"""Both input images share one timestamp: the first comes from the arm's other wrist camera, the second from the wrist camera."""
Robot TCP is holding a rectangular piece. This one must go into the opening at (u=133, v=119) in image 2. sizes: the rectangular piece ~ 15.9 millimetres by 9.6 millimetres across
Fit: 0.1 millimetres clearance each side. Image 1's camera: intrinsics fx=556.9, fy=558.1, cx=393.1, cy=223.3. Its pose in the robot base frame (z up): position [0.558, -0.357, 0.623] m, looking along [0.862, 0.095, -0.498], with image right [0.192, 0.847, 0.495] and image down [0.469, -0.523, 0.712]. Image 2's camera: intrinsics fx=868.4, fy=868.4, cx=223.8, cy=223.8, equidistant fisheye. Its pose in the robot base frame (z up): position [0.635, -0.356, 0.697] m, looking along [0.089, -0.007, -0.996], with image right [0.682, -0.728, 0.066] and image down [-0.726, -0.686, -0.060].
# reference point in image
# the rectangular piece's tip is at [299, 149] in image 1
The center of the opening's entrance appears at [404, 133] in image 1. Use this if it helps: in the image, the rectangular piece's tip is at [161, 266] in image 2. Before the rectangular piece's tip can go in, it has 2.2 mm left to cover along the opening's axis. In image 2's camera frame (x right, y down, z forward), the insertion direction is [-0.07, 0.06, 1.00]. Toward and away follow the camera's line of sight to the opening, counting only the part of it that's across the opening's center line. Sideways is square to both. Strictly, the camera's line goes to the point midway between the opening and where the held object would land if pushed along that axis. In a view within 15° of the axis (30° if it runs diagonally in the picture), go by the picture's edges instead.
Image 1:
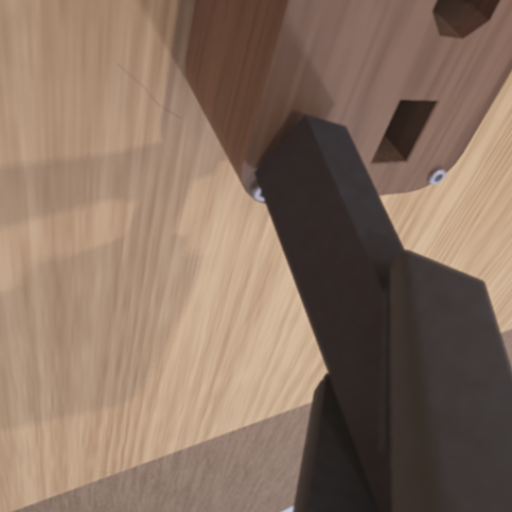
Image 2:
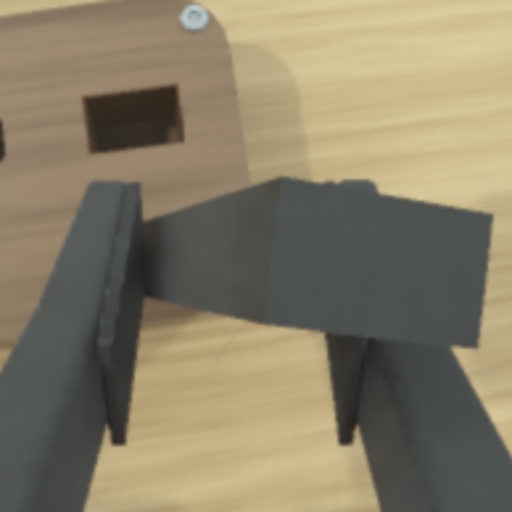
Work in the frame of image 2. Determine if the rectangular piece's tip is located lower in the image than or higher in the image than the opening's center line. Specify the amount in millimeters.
25 mm lower

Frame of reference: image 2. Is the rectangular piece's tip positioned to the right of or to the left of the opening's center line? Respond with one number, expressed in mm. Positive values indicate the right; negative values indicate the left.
+5

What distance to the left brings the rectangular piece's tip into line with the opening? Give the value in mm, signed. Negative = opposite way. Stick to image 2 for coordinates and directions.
+5

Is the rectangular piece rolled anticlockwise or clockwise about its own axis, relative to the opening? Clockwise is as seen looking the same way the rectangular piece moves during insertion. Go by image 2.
clockwise

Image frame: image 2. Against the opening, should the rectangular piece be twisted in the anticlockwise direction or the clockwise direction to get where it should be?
anticlockwise

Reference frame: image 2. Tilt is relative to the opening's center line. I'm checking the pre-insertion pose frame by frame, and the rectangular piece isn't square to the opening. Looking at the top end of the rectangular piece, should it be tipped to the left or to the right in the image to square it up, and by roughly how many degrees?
To the left, about 10°

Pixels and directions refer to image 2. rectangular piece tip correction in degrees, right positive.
10

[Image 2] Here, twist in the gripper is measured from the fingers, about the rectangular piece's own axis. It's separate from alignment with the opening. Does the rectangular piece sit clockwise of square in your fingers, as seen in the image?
Yes

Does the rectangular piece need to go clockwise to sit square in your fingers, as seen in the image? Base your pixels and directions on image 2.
No

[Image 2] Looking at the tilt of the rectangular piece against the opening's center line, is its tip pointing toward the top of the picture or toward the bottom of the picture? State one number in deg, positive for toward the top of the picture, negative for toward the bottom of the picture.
+1

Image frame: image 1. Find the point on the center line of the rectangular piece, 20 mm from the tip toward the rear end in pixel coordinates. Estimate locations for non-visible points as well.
[339, 242]

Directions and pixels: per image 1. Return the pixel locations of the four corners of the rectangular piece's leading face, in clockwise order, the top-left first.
[305, 114], [346, 126], [295, 179], [254, 172]

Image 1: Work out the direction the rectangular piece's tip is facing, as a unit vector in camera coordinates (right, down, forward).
[-0.39, -0.82, 0.41]

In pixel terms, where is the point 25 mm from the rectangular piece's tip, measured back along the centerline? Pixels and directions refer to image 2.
[193, 266]

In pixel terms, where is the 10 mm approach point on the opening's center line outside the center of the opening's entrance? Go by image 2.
[131, 108]

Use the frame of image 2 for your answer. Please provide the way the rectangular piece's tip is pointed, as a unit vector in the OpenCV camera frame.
[-0.24, 0.05, 0.97]

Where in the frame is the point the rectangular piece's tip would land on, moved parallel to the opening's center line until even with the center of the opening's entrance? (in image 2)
[161, 266]

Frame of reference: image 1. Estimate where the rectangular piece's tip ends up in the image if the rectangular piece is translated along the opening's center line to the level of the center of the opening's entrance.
[294, 141]

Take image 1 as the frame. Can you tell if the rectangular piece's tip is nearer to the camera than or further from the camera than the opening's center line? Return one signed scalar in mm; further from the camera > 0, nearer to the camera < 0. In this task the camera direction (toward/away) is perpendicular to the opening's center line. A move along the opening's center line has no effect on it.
-17

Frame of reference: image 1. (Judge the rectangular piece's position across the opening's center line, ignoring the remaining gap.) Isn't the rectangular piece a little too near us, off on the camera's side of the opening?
Yes
